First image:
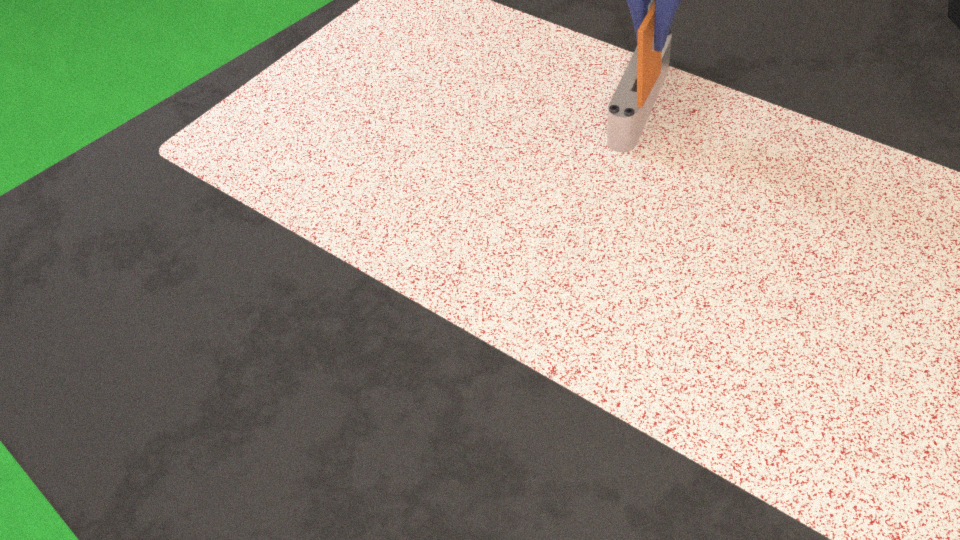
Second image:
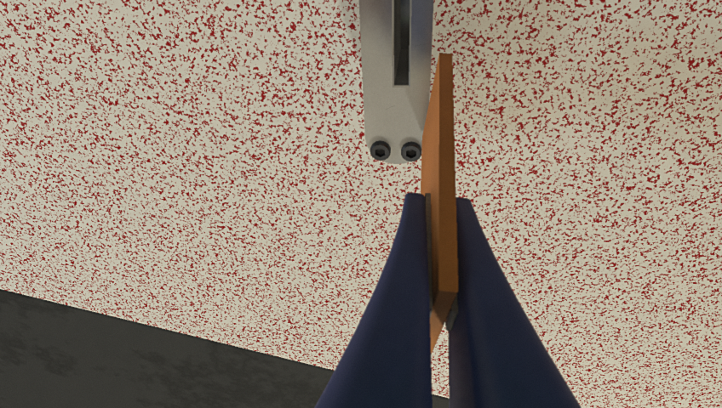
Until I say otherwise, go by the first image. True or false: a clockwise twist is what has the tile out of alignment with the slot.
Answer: True

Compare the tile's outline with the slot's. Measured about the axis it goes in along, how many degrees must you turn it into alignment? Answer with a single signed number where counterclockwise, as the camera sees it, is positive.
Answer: +7 degrees

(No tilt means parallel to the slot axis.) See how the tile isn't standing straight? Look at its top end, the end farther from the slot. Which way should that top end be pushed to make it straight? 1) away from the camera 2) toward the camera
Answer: 1

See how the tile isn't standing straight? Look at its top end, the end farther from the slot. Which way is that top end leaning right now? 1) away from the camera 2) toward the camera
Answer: 2

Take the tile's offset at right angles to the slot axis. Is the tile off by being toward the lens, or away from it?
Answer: Toward the lens, 19.2 mm.

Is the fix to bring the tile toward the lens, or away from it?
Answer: Away from the lens, 19.2 mm.

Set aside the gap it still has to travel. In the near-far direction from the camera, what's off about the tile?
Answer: It's too near the camera.

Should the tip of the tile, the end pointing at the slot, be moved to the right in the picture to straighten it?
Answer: No

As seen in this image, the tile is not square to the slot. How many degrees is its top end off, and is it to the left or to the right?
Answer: 2 degrees, to the left

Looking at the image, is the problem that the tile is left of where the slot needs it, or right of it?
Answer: It's right of it.
